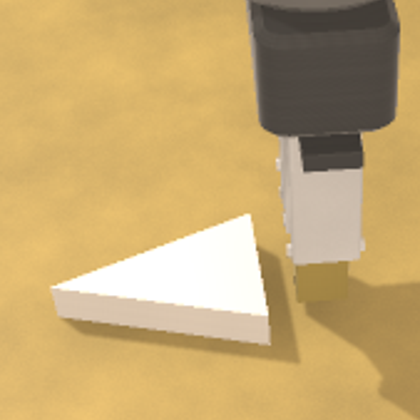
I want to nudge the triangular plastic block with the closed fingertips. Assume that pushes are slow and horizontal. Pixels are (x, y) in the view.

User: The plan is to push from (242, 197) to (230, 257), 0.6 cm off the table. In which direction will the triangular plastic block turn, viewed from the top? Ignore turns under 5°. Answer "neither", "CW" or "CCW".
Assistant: CW
